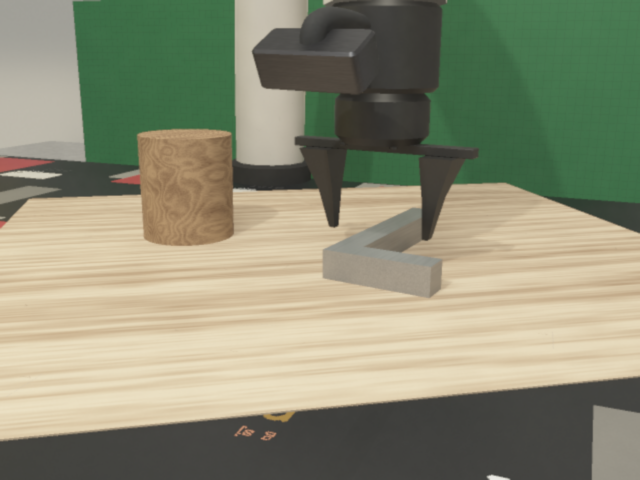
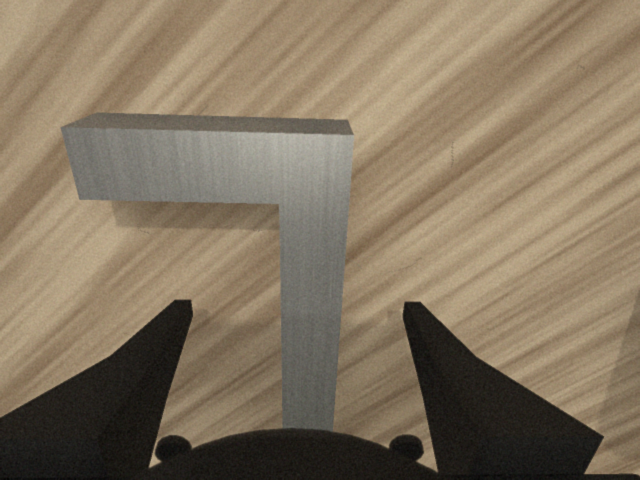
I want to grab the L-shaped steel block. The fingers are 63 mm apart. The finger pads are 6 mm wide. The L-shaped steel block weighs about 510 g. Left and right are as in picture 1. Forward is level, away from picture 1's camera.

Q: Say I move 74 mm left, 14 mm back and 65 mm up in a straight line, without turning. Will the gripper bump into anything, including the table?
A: No
